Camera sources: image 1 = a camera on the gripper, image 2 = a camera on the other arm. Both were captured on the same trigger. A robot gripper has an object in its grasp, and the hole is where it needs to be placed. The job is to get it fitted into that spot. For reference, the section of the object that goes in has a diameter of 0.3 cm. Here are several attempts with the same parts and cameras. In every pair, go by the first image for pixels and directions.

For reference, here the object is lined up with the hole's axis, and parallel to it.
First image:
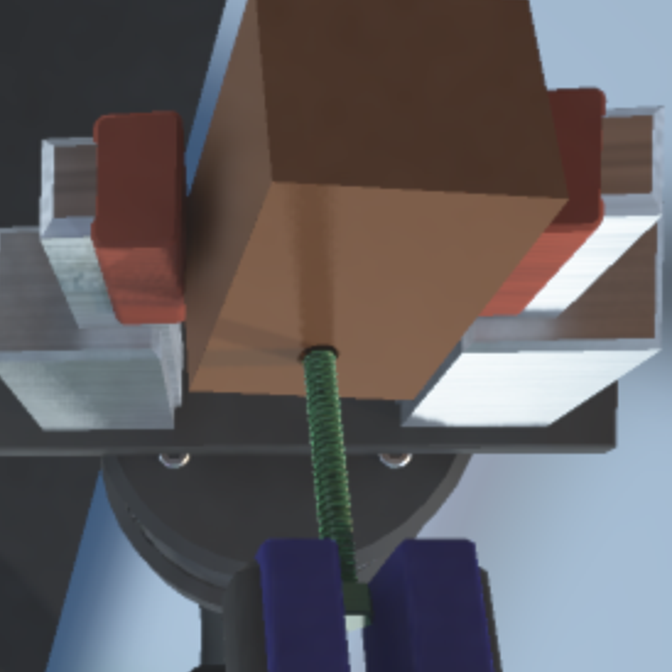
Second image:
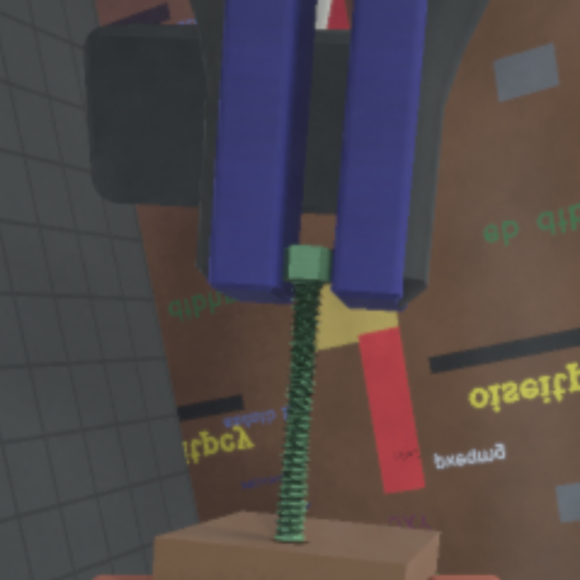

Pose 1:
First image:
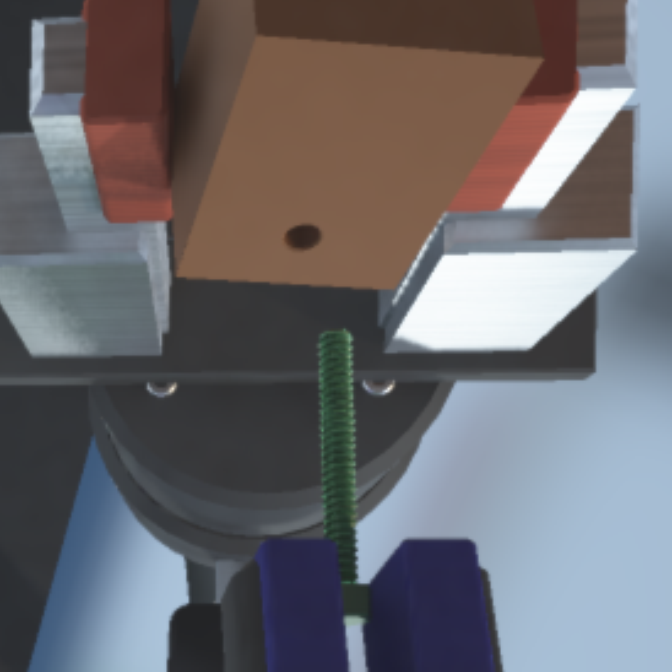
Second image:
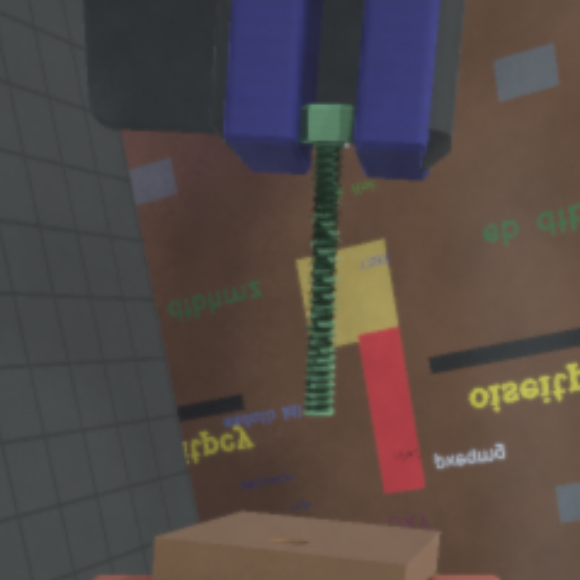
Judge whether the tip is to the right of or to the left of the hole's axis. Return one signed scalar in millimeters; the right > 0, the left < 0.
2.0

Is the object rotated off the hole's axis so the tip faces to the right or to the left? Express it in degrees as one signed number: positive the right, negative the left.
4

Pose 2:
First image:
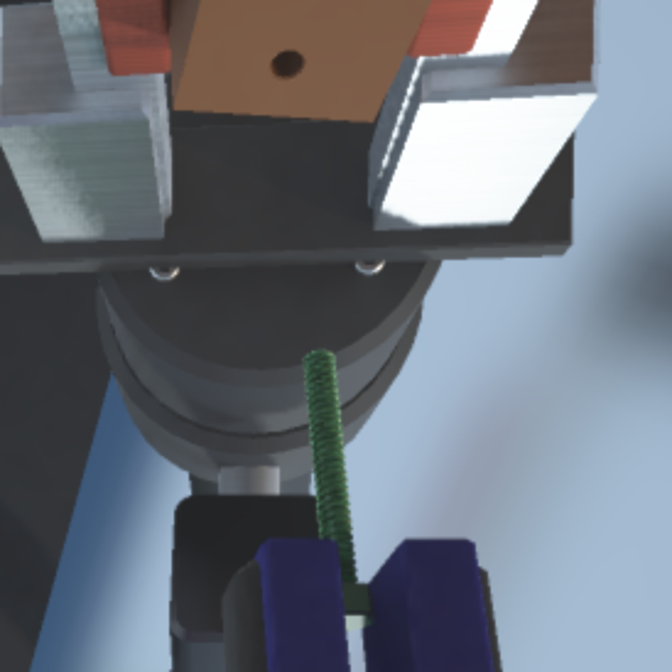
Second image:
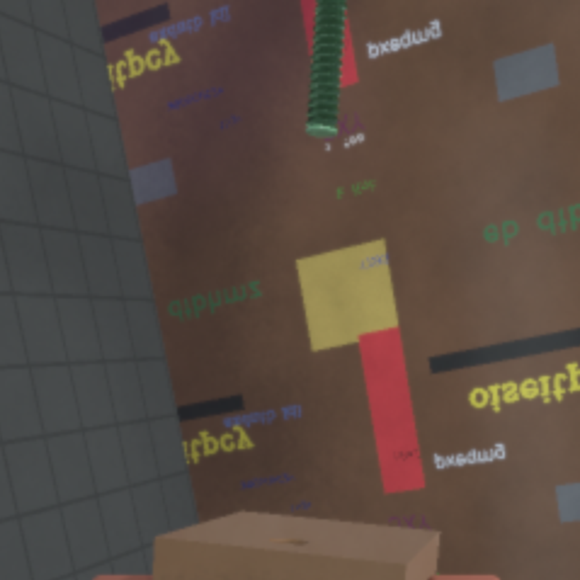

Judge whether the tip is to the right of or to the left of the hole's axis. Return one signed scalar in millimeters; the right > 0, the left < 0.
0.3

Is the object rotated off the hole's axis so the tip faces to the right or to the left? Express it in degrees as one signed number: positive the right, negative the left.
0

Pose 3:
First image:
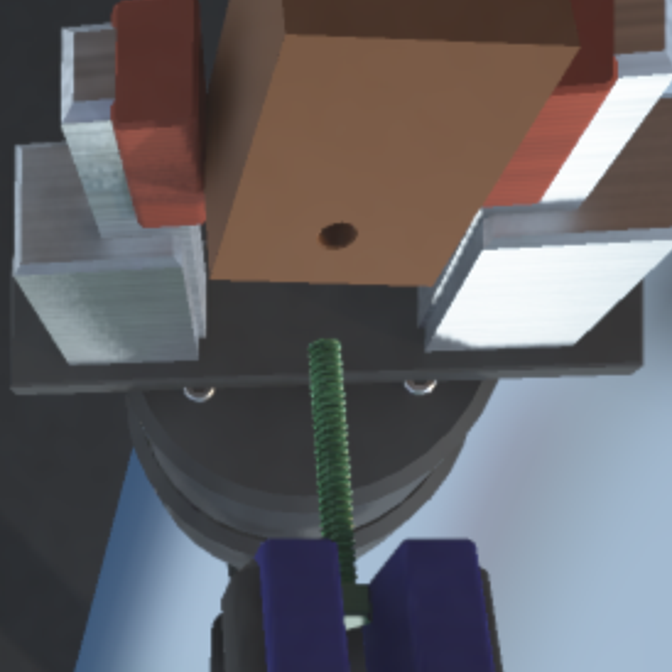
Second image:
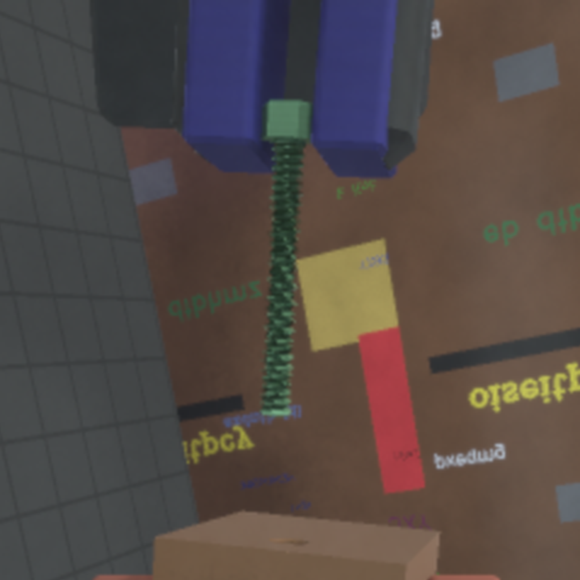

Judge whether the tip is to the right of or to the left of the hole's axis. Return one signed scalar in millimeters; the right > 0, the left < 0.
-2.2

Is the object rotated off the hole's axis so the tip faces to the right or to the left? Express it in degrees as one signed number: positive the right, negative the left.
2

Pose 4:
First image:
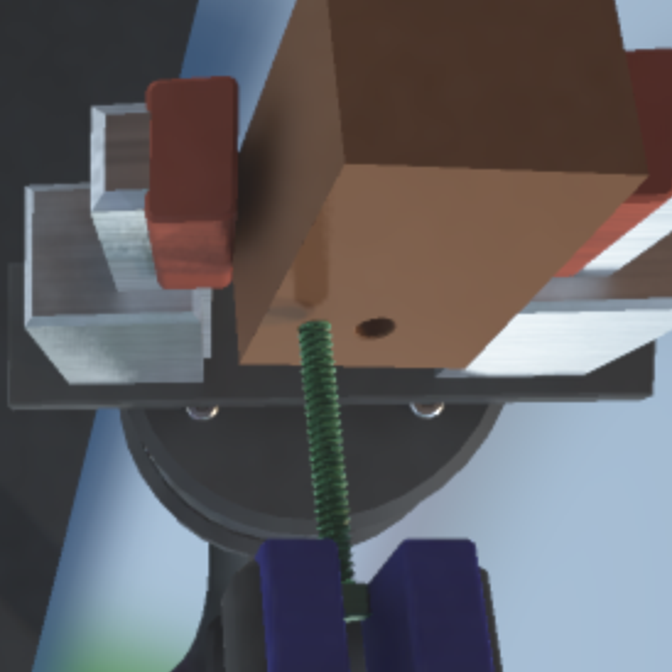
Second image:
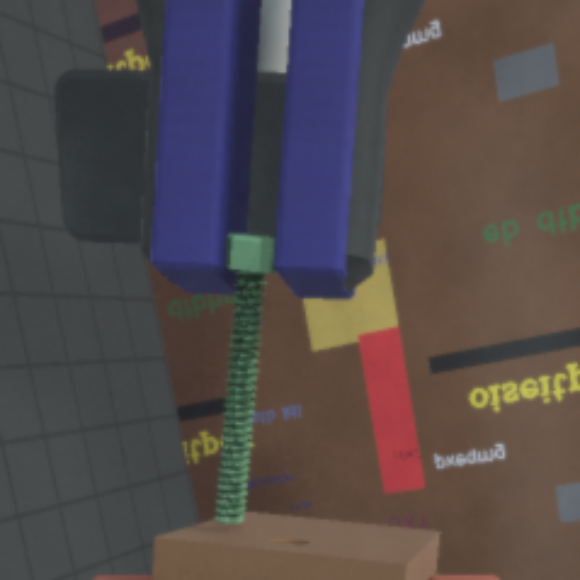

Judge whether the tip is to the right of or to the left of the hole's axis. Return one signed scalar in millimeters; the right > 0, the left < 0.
-5.2
